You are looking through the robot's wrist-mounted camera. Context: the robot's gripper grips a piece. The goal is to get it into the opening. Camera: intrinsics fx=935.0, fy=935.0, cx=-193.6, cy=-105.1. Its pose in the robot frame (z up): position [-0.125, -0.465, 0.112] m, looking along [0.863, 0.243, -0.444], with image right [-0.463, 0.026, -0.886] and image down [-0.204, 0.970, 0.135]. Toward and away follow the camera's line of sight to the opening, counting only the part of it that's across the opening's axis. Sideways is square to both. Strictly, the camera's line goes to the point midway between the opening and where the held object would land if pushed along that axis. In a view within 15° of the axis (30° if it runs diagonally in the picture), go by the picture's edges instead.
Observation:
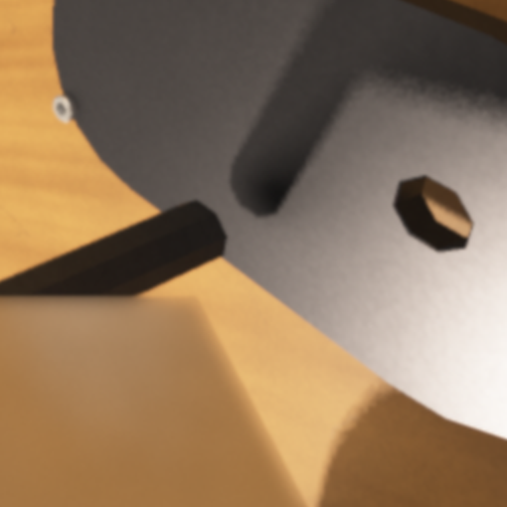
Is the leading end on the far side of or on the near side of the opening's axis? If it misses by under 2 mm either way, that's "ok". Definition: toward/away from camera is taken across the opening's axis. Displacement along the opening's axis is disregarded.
far side
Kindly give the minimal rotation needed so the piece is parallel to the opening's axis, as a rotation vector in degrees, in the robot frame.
[1, 0, 0]
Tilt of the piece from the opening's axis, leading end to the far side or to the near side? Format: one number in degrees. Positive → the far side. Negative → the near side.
-1.0
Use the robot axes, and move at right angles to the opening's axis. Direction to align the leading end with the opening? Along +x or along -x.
-x
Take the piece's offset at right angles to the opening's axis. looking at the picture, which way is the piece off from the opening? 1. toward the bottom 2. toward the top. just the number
2
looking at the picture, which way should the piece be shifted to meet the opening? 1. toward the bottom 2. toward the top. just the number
1
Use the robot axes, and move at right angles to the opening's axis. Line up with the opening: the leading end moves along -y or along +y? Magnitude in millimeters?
-y, 11.8 mm
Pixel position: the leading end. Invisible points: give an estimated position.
[203, 228]
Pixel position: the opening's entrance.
[431, 213]
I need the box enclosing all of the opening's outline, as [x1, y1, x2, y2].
[395, 177, 470, 250]
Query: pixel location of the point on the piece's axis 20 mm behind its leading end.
[76, 285]
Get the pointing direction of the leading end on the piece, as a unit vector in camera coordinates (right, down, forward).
[0.89, -0.16, 0.44]
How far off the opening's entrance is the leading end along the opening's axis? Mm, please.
6.2 mm
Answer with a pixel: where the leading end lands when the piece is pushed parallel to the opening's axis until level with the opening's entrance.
[239, 213]
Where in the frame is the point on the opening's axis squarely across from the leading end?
[394, 232]
